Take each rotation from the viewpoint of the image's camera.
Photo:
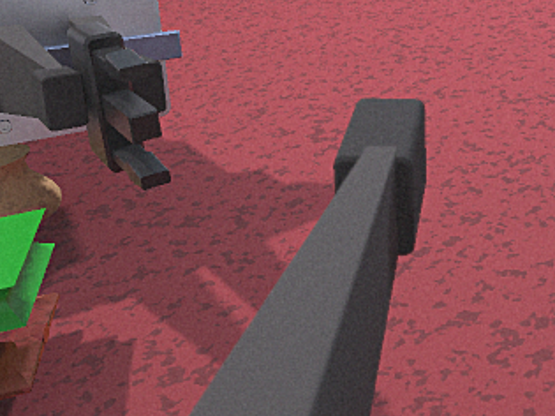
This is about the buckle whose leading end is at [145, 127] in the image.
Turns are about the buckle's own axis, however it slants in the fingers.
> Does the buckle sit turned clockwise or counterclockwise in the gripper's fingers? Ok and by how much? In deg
4 degrees counterclockwise
